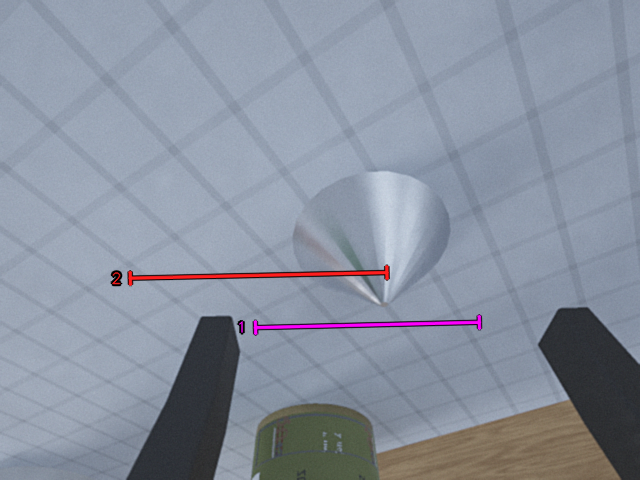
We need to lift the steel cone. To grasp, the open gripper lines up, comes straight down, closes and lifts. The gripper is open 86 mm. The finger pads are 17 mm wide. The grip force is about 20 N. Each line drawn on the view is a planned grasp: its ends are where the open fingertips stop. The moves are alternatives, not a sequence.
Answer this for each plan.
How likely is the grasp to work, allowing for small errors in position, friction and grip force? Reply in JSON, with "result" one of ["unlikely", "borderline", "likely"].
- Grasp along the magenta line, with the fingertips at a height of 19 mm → {"result": "unlikely"}
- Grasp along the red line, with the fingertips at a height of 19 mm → {"result": "unlikely"}
